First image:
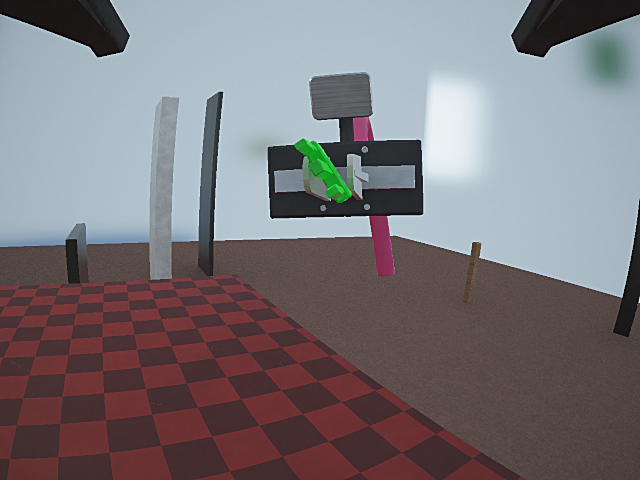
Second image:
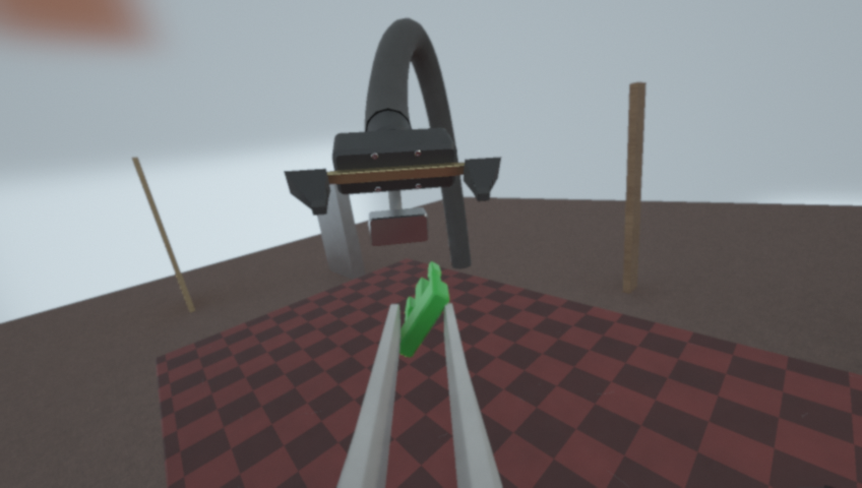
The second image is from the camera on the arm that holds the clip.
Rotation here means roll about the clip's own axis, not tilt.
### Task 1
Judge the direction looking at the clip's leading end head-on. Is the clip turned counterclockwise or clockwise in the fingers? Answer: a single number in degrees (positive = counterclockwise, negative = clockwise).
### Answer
+31
